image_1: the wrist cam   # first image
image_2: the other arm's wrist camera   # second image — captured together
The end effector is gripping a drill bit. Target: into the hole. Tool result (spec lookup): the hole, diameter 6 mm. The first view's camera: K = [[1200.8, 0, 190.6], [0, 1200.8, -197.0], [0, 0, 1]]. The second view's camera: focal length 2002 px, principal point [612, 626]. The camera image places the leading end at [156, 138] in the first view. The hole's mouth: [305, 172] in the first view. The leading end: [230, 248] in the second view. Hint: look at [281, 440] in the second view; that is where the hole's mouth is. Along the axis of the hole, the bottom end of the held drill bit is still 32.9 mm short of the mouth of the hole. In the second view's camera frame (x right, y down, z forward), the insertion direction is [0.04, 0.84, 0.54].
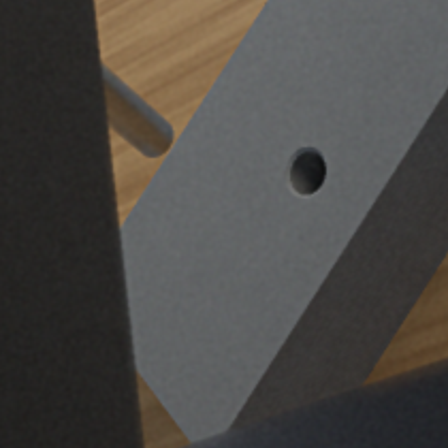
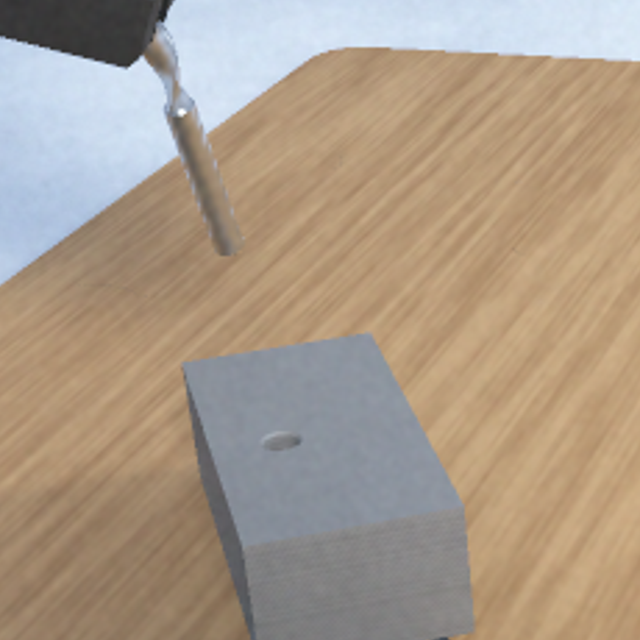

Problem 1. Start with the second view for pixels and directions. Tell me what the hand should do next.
Swing the drill bit's rear end 9 degrees to the right and 15 degrees further from the camera, pivoting on its leading end. Shift the drill bit 0.004 m to the right and 0.001 m nearer to the camera. Then push it straight in.

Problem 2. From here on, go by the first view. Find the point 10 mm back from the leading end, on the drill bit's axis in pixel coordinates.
[121, 109]

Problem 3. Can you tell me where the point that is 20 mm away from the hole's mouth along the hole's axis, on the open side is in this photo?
[216, 136]

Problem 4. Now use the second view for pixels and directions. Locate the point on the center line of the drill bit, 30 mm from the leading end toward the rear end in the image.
[170, 82]

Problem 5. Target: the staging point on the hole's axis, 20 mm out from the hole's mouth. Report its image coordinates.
[265, 326]

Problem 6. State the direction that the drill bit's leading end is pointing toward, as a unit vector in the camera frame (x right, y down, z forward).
[0.14, 0.65, 0.75]

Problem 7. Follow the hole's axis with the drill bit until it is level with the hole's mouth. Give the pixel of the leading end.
[258, 439]

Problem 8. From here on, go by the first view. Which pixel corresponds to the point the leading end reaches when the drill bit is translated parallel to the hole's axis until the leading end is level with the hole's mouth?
[314, 198]

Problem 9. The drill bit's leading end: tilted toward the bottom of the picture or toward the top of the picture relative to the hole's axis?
Down

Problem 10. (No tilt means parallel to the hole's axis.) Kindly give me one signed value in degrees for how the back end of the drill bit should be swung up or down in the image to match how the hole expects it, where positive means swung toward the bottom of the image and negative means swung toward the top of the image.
+10°
